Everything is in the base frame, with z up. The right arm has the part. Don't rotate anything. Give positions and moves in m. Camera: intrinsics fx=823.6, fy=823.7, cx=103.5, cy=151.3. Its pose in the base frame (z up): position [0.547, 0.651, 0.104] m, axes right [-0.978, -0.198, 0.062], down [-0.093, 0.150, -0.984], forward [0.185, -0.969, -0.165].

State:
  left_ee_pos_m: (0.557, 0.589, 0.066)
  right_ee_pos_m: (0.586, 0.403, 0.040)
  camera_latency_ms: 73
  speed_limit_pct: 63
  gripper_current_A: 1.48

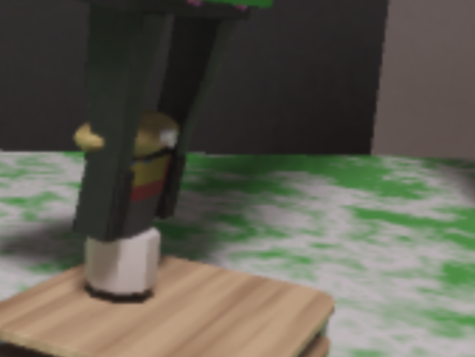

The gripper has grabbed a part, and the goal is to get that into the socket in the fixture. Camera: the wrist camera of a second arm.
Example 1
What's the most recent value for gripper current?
1.48 A
